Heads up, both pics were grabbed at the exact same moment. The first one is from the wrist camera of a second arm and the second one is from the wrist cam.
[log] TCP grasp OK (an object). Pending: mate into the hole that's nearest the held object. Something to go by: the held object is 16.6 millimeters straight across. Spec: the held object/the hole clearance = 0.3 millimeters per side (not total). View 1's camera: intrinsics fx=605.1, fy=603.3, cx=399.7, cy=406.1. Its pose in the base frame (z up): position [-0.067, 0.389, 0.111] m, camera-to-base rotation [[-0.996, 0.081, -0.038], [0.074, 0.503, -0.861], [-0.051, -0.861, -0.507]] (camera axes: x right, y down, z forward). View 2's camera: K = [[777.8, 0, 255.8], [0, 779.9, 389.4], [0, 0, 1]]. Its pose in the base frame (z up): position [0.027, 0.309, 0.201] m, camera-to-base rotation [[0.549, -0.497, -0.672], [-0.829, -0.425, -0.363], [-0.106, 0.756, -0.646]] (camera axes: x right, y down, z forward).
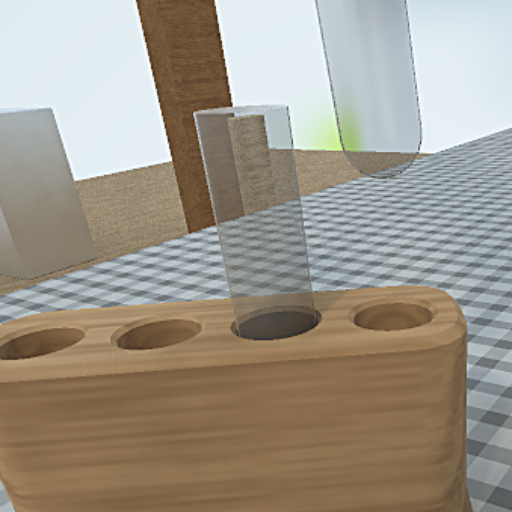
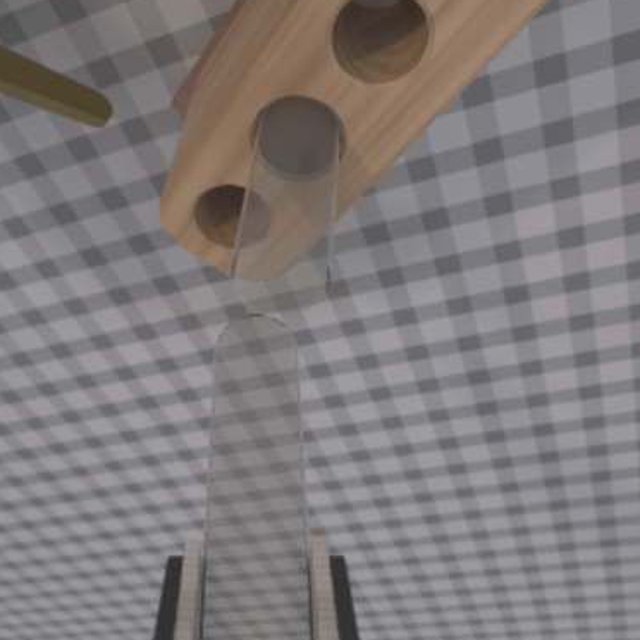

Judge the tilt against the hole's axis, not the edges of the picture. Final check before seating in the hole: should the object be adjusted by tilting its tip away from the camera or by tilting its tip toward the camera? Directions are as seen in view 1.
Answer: It should be adjusted by tilting its tip 3° away from the camera.
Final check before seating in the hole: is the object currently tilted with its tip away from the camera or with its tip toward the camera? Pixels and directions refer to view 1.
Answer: It is tilted with its tip 3° toward the camera.
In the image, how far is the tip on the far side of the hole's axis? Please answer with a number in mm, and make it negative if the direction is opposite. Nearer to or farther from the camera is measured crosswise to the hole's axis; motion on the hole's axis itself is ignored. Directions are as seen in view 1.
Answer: 10.4
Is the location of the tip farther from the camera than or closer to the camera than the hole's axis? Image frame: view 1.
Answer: Farther
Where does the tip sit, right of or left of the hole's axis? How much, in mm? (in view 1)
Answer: 0.6 mm right
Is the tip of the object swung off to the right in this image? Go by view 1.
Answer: Yes.
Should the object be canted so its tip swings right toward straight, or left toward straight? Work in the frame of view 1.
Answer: Left
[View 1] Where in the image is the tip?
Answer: (387,177)
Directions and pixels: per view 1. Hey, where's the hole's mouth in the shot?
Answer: (392,312)
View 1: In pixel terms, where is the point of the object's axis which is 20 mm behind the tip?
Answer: (370,68)
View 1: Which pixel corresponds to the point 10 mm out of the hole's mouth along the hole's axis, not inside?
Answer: (390,267)
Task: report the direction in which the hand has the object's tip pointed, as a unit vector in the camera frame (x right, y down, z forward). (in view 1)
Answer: [0.15, 0.88, 0.45]
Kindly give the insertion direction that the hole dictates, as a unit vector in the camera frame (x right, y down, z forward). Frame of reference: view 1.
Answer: [0.05, 0.86, 0.51]
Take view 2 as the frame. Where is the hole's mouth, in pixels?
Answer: (232,220)
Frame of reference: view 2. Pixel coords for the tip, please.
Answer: (256,327)
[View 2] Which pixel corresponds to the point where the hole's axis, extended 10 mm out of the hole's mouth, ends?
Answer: (226,250)
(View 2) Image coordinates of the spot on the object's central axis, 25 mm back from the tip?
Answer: (256,421)
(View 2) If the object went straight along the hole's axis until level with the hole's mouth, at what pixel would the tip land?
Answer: (268,246)
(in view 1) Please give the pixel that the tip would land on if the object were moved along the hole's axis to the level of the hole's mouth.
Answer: (394,295)
